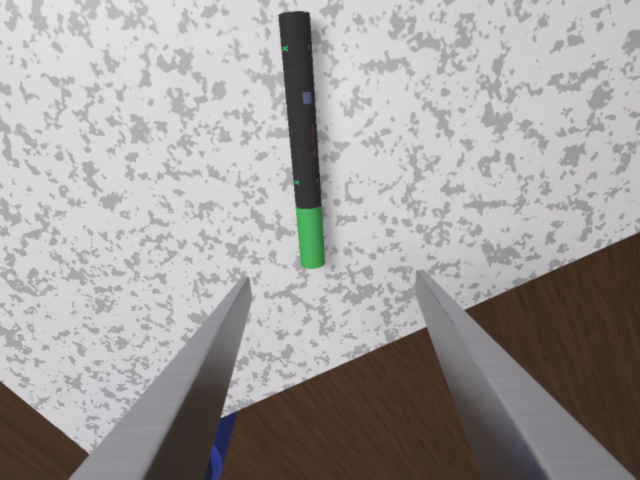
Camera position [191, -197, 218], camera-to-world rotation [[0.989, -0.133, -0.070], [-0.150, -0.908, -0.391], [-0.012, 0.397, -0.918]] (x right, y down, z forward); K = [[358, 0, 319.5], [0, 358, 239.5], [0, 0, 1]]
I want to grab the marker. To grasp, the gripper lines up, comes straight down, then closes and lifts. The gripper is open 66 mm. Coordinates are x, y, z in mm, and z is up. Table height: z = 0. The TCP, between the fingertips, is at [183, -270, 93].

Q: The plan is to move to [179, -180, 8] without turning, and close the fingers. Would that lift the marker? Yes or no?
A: Yes

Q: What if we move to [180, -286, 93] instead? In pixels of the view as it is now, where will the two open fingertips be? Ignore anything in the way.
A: [250, 319] and [408, 314]

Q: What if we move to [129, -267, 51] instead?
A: [161, 253] and [288, 248]
